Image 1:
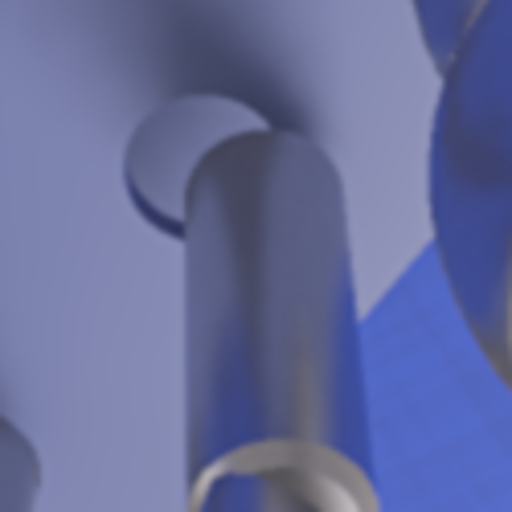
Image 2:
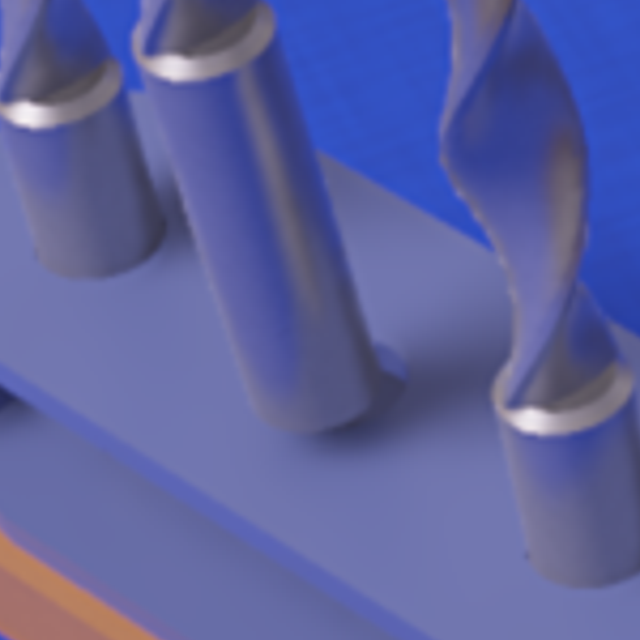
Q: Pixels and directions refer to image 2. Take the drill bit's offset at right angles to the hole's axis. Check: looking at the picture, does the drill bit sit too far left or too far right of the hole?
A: Too far left

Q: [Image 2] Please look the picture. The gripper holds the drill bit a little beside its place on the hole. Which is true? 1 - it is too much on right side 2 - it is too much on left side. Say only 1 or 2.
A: 2

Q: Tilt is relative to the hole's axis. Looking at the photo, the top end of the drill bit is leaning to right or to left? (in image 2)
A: left

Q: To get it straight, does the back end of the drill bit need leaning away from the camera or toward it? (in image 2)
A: Away from the camera

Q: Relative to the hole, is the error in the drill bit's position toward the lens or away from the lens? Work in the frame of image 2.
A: Toward the lens
